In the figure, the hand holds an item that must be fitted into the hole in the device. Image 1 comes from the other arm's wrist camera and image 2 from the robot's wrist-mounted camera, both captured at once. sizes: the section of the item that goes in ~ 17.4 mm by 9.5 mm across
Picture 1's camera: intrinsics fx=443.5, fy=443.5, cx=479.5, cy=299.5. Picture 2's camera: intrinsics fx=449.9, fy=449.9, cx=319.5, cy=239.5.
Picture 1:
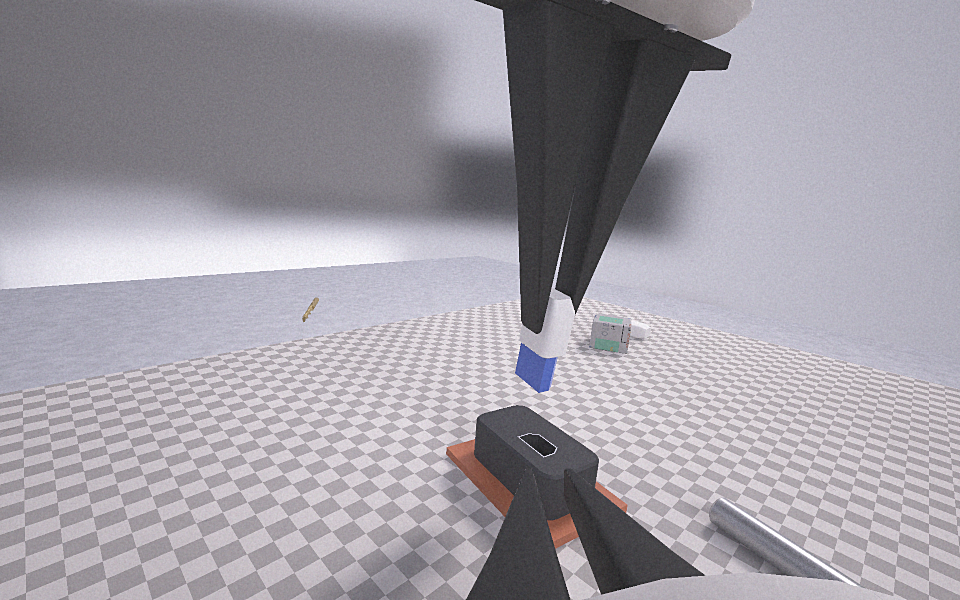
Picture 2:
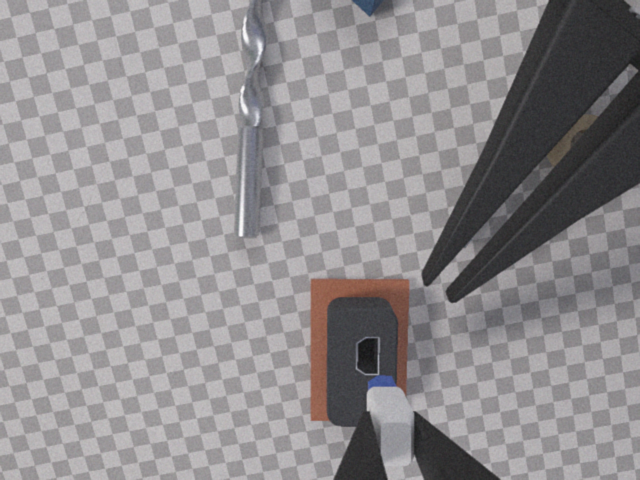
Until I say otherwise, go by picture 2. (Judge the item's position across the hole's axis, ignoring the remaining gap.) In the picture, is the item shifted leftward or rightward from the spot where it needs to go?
It's shifted rightward.
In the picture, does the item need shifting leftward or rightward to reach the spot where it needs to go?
It needs shifting leftward.
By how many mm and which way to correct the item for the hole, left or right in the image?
0.9 mm left
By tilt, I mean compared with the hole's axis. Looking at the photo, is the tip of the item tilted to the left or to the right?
To the left.
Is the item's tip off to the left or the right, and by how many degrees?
The left, 2°
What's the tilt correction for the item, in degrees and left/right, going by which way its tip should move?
2° right
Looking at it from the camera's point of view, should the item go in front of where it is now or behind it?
front
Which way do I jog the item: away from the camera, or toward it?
toward
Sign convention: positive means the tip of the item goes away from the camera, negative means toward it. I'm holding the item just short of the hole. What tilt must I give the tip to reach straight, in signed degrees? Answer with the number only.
-8
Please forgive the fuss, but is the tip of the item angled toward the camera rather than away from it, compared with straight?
No
